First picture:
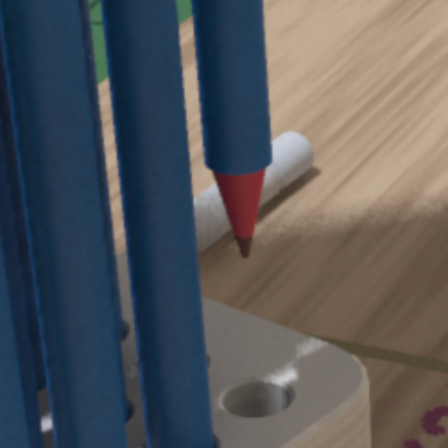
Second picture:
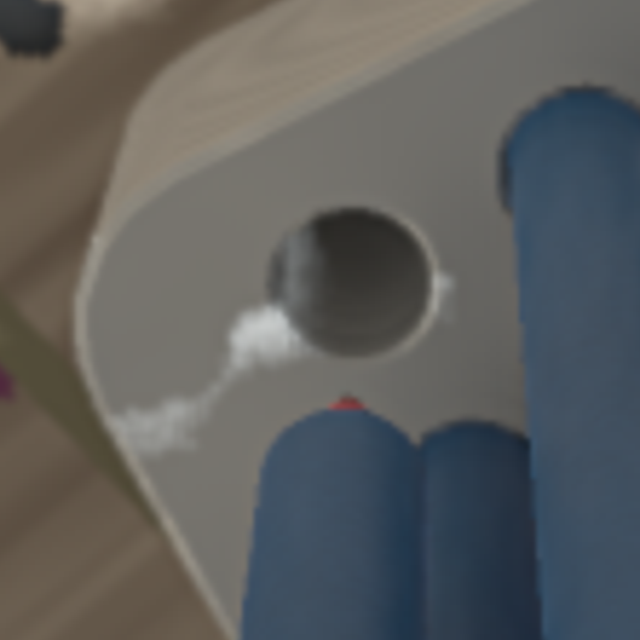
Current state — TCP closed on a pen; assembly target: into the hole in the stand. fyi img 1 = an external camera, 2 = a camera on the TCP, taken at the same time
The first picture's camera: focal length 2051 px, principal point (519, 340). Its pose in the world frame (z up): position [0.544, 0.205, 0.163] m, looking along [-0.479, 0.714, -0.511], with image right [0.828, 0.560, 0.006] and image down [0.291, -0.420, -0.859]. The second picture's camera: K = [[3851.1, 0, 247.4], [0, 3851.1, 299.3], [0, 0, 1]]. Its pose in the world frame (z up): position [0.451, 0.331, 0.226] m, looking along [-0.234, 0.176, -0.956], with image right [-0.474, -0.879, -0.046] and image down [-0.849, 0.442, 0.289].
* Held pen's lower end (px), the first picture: (245, 256)
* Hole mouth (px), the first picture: (256, 396)
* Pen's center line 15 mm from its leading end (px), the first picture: (237, 139)
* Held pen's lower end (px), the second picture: (348, 402)
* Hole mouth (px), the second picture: (353, 285)
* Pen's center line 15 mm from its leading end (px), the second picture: (342, 508)
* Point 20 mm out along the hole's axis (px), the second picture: (345, 404)
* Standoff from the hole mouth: 0.0193 m
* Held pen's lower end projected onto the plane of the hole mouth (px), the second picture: (356, 288)
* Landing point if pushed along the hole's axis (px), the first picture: (255, 396)
